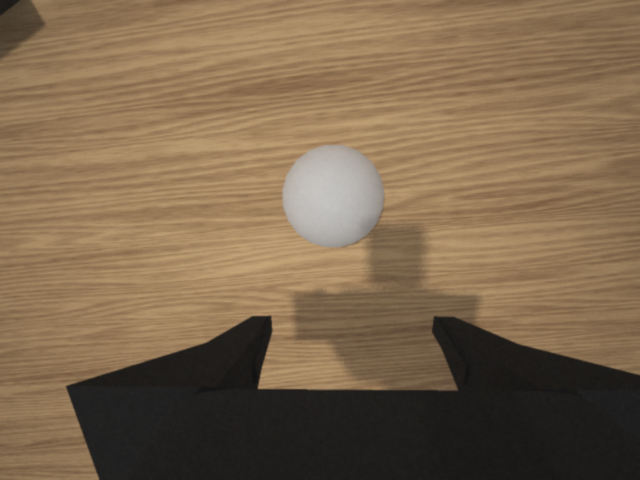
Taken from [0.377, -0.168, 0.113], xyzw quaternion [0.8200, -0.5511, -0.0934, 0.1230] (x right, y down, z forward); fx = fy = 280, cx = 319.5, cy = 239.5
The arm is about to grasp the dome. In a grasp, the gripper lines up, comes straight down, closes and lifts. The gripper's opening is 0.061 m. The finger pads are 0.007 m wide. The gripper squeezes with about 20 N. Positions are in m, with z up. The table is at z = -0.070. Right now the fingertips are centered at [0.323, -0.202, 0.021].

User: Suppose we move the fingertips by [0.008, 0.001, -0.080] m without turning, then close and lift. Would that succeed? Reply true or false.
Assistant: false

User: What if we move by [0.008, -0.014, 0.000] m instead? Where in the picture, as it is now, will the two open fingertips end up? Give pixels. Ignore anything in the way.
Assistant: [313, 319] and [475, 320]

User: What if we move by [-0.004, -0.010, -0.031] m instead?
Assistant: [299, 298] and [422, 298]

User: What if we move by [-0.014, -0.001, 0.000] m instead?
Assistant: [262, 352] and [417, 353]

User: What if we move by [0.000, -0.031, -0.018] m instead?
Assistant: [342, 323] and [478, 323]

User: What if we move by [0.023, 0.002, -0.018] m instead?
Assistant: [292, 252] and [439, 252]

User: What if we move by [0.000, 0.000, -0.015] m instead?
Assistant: [278, 303] and [419, 303]

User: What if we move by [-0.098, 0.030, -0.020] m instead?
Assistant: [167, 426] and [279, 427]

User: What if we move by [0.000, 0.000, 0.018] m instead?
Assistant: [262, 356] and [453, 357]
